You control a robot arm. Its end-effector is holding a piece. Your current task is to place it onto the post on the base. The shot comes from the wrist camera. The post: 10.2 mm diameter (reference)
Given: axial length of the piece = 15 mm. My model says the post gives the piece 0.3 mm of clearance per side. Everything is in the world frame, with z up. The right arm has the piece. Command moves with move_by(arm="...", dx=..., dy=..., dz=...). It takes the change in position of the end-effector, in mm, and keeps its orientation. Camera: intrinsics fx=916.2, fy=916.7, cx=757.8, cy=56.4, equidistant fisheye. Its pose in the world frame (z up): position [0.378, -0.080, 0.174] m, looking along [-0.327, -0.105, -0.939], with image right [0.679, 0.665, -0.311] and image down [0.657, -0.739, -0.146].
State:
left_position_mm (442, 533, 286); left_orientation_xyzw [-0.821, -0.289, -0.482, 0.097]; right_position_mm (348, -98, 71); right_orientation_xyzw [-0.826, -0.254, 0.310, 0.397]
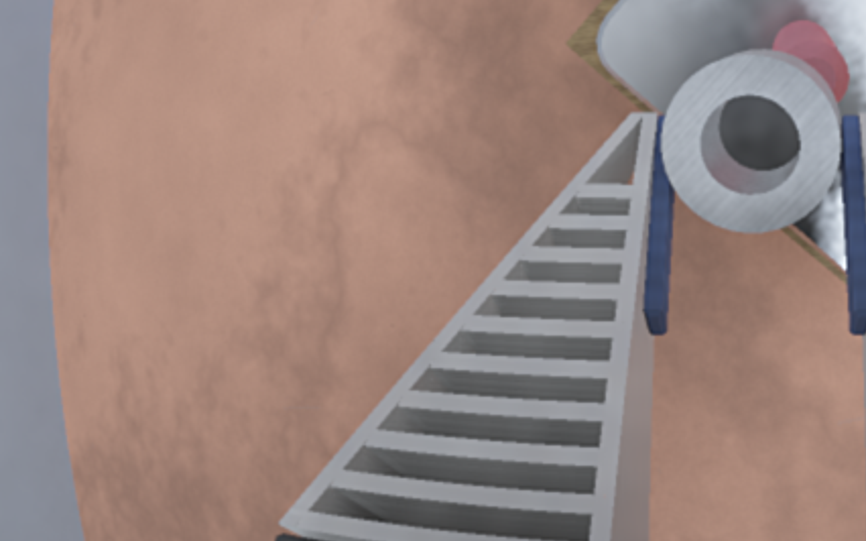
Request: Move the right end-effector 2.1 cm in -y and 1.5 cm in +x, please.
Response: move_by(arm="right", dx=15, dy=-21, dz=0)
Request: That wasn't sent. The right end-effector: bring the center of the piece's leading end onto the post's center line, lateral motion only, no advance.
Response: move_by(arm="right", dx=2, dy=8, dz=-1)
